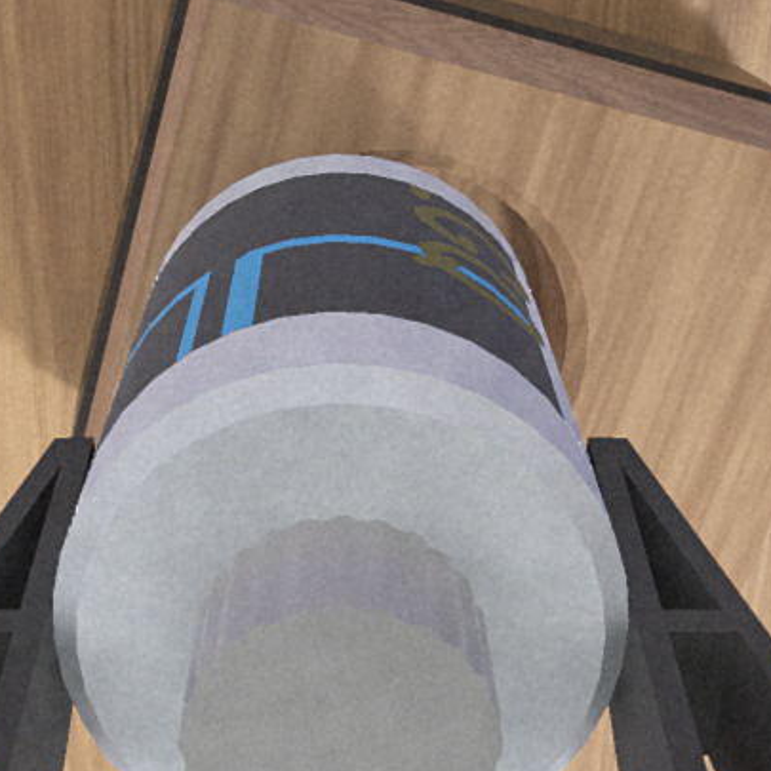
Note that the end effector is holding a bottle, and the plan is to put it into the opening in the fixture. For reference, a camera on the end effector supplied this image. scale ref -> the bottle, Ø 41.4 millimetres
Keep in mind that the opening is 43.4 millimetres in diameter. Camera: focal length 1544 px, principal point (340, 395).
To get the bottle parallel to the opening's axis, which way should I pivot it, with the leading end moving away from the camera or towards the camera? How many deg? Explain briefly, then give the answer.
If it were straight, the bottle would be seen about 22° from end-on
It's seen about 21° from end-on
Its back end leans 22 - 21 = 1° towards the camera, so its leading end points away from the camera
Final answer: 1° towards
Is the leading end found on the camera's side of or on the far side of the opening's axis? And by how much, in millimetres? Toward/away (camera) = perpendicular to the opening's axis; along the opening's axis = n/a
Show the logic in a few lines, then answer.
Leading end at (340, 339), opening at (386, 351)
Gap along the axis ≈ 10.4 mm
Pushed straight in, it lands at (331, 306)
Its miss has a component of 59.5 px towards the camera
Scale that way ≈ 8.15 px/mm
Offset = 59.5 / 8.15 = 7.3 mm
Final answer: 7.3 mm to the camera's side
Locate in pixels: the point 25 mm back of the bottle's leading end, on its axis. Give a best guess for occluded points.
(340, 435)
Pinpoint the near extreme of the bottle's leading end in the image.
(290, 176)
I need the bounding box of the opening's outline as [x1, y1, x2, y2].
[198, 169, 571, 518]
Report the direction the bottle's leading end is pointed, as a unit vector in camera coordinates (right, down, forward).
[0.00, -0.39, 0.92]
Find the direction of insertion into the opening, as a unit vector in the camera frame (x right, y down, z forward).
[-0.10, -0.39, 0.91]
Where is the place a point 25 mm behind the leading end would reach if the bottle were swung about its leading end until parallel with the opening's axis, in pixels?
(367, 436)
